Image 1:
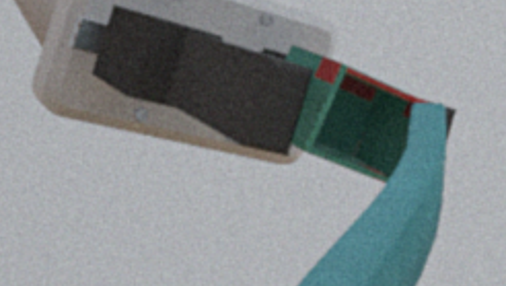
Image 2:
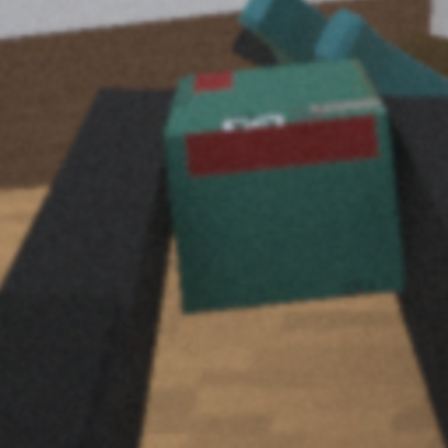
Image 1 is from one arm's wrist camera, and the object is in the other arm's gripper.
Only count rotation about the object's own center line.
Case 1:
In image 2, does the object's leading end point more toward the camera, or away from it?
Away
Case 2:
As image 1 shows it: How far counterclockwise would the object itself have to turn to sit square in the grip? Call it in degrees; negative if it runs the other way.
7
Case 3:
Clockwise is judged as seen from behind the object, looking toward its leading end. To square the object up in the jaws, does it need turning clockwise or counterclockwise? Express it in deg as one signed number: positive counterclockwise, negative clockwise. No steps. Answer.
-7
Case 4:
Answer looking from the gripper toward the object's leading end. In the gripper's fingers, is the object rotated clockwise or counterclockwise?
Counterclockwise
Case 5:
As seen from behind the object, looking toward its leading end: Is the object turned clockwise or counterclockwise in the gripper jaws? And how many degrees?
7° counterclockwise
